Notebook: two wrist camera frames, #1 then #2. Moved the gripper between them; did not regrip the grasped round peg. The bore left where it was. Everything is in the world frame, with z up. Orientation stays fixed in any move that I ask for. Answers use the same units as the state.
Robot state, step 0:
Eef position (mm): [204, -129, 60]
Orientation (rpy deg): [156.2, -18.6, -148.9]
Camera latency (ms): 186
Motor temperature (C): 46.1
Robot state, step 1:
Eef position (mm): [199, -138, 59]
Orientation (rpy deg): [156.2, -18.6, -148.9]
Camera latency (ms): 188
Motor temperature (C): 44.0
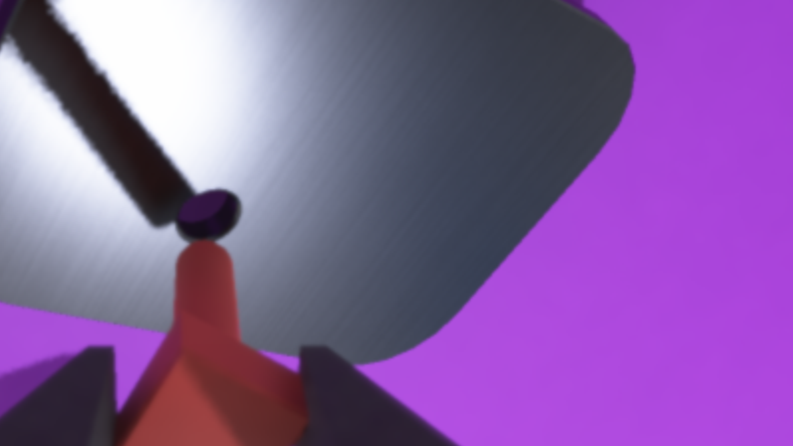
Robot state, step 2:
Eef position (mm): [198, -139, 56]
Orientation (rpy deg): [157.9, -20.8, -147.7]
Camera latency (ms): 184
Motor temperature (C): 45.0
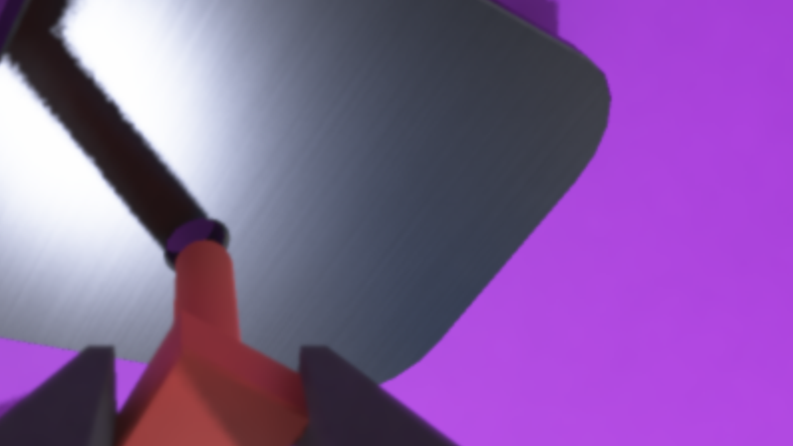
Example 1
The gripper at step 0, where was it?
[204, -129, 60]
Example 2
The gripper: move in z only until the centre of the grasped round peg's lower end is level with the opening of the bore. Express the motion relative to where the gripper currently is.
[0, 0, -5]
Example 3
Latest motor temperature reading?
45.0 C
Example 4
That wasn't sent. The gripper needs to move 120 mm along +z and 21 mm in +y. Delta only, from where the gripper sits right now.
[0, 21, 120]
